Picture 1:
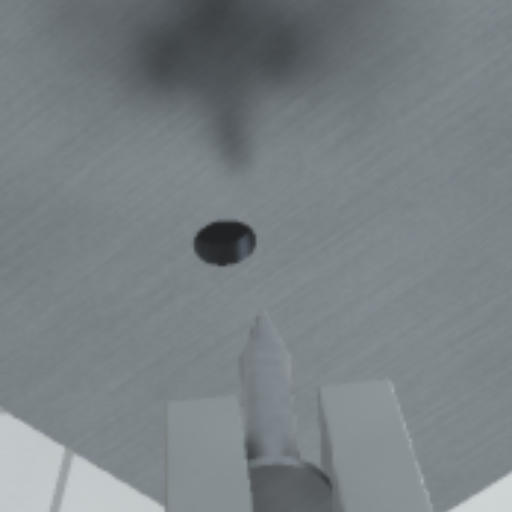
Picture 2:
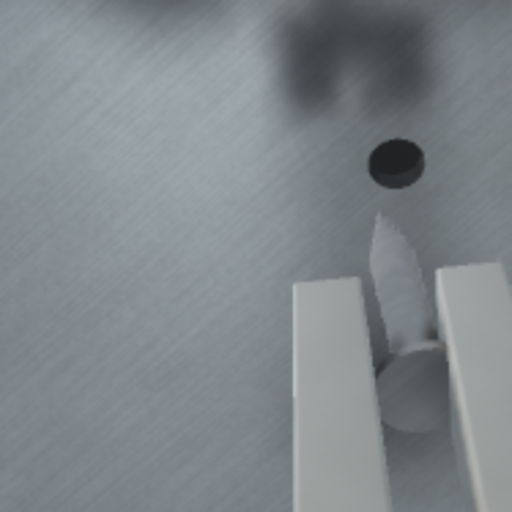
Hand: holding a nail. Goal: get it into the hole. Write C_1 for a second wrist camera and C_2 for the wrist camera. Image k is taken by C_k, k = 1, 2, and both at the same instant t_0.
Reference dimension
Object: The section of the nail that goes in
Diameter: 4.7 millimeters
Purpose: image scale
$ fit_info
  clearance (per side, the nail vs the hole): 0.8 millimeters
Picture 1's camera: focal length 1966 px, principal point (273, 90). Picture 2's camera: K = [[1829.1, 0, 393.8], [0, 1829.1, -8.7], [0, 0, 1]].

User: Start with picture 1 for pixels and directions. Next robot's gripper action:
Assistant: Tilt the nail's rear end 3° right and 7° away from the camera, pivoting on its tip. Shift the nail 2.6 mm left. Then push it straight in.
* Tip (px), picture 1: (261, 311)
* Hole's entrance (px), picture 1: (224, 243)
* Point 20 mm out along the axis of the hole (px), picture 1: (245, 394)
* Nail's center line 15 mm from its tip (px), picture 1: (268, 418)
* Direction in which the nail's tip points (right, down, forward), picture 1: [-0.05, -0.55, 0.83]
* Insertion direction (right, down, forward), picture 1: [-0.11, -0.64, 0.76]
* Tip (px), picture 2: (380, 214)
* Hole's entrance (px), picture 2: (396, 164)
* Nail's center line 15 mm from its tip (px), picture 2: (406, 310)
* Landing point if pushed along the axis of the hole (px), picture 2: (372, 166)
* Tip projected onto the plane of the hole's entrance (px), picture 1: (251, 240)
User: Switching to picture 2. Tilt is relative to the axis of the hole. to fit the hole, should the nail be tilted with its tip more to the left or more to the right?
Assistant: right
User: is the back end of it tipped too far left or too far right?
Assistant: right
